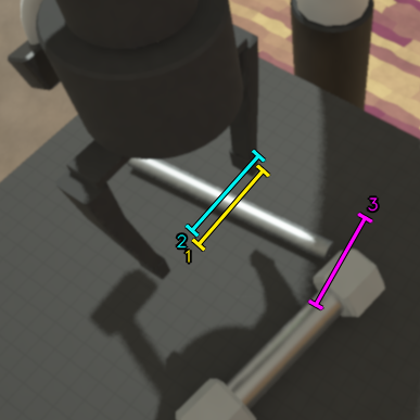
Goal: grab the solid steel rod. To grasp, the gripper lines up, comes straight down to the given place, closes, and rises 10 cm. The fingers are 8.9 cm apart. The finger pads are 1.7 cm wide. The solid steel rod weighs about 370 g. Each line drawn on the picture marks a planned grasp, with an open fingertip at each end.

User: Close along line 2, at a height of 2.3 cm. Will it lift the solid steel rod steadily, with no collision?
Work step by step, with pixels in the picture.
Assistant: Open fingertips: (192, 230) and (258, 155)
Way in: clear.
Between the pads: nothing. They close 0.5 cm short of it.
Answer: No
